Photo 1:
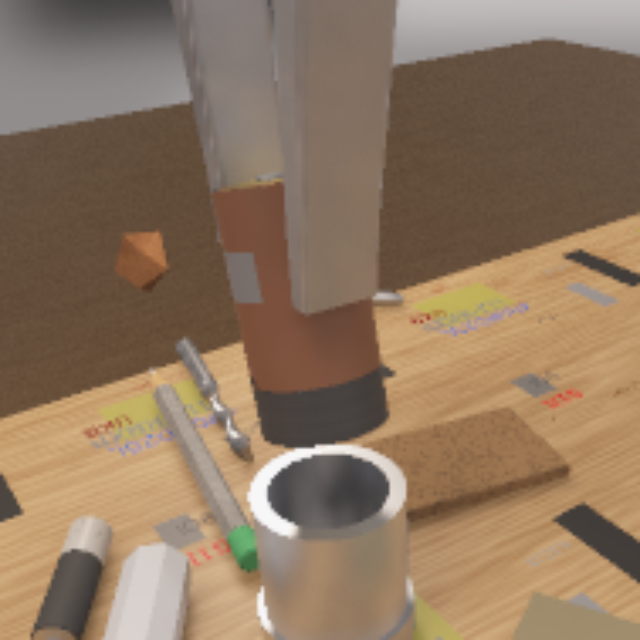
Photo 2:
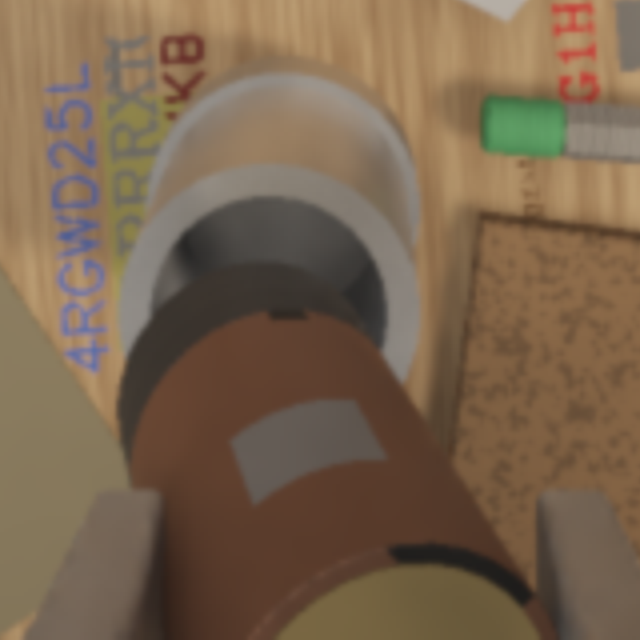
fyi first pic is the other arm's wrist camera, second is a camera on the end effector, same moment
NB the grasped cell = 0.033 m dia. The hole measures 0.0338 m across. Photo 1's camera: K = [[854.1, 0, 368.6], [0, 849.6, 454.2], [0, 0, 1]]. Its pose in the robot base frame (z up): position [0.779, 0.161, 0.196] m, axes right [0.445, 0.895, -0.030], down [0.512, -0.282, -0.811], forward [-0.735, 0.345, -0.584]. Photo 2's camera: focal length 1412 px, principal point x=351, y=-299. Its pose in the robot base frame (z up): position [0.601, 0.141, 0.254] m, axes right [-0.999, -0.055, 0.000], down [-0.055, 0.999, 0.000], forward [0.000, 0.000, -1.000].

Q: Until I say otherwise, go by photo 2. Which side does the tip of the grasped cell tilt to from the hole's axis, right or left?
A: Left
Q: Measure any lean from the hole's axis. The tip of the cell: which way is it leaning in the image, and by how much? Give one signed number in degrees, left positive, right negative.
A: 16°
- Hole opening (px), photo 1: x=328, y=489
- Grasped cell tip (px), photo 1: x=325, y=424
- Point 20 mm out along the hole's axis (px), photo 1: x=323, y=428
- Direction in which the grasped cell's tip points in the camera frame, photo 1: [0.15, 0.92, 0.36]
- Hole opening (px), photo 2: x=269, y=314
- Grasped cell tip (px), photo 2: x=247, y=390
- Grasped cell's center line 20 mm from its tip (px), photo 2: x=283, y=476
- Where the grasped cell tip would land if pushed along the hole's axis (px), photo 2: x=258, y=314
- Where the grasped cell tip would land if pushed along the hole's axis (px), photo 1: x=330, y=491
